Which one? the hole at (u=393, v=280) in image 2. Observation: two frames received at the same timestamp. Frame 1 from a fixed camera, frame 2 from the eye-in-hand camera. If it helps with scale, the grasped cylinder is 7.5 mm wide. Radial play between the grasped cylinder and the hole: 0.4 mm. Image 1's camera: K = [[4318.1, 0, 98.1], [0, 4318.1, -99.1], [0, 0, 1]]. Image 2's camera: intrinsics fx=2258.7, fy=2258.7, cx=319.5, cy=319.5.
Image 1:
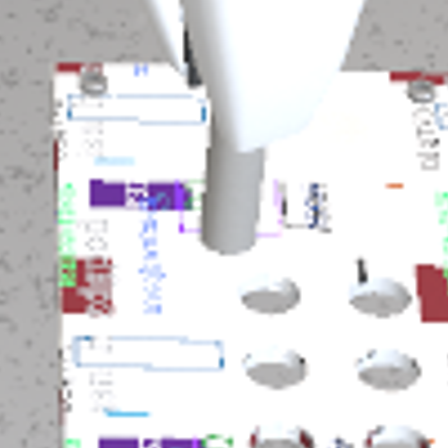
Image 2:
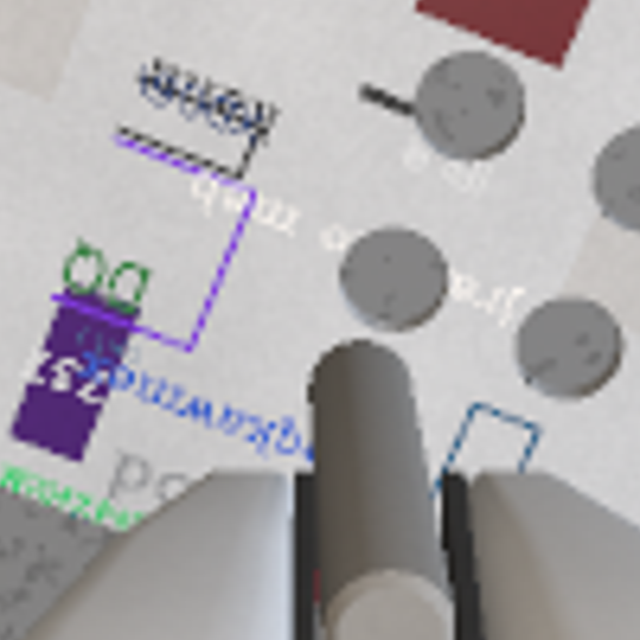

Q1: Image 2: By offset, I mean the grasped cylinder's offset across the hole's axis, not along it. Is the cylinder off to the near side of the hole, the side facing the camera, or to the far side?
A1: far

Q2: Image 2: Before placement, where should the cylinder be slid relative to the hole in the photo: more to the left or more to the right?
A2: It should be slid more to the right.

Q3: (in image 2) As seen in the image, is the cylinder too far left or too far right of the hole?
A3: Too far left

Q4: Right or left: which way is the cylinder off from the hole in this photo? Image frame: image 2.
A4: It's off to the left.

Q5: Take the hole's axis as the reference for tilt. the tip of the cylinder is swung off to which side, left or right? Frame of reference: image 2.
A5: left

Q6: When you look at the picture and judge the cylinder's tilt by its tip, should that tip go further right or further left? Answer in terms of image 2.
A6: The tip should go further right.

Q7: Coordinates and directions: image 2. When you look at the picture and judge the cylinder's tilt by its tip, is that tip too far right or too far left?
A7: The tip is too far left.
